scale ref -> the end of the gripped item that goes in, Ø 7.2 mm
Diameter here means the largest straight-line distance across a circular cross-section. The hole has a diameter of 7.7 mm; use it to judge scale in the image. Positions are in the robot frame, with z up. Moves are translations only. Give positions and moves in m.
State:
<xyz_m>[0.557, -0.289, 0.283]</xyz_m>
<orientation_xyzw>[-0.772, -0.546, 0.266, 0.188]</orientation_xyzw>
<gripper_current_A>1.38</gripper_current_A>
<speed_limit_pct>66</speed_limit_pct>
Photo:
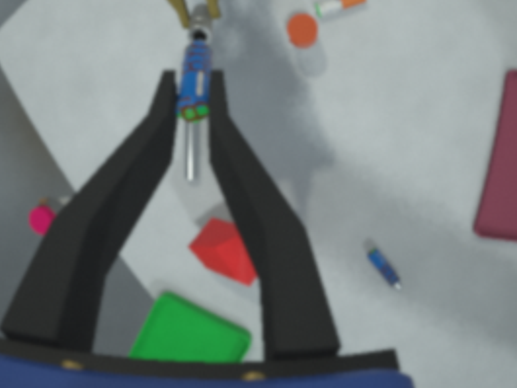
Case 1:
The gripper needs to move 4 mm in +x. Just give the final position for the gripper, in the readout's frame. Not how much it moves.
[0.561, -0.289, 0.283]

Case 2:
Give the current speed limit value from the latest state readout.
66%
